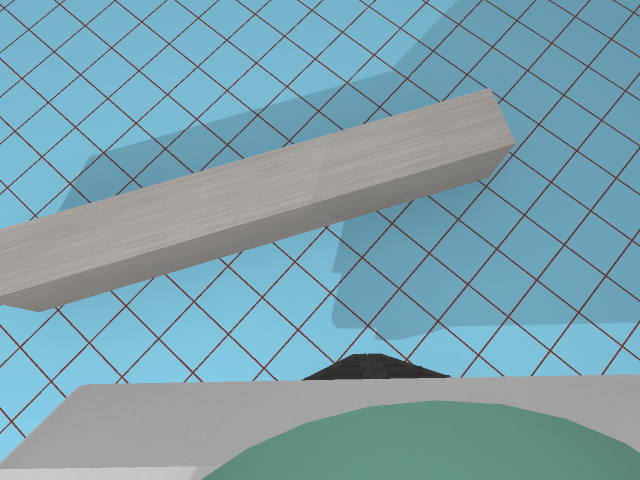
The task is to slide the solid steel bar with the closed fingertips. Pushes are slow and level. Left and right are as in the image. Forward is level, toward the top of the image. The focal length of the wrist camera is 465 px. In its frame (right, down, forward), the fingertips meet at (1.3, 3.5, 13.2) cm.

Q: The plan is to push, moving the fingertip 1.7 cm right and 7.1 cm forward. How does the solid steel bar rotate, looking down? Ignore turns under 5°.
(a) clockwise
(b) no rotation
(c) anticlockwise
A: c

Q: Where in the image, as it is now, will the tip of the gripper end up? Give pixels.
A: (411, 137)

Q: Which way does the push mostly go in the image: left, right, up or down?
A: up

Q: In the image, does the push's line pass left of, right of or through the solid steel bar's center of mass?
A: Right of it
